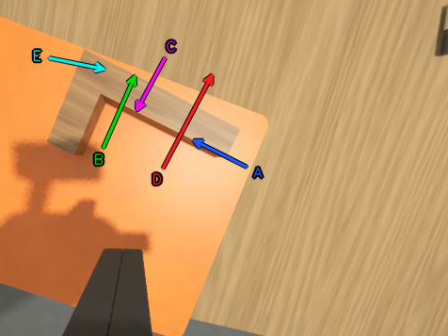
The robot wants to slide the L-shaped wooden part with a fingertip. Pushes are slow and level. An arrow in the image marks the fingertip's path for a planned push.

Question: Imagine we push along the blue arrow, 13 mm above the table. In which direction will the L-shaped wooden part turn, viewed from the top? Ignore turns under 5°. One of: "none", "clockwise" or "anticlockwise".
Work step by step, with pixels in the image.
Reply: The push goes from (246, 166) to (194, 140).
In the image, it goes mostly left.
The center of mass is at (135, 111).
The push's line passes through the center of mass.
Pushing left, through the center of mass, slides it with almost no turn.
Answer: none
